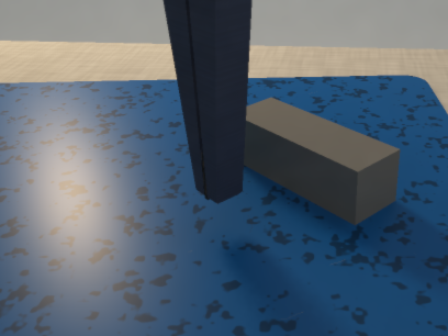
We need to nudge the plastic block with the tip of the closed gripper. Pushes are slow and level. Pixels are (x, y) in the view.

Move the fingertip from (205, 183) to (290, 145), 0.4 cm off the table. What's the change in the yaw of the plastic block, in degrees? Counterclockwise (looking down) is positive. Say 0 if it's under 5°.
-37
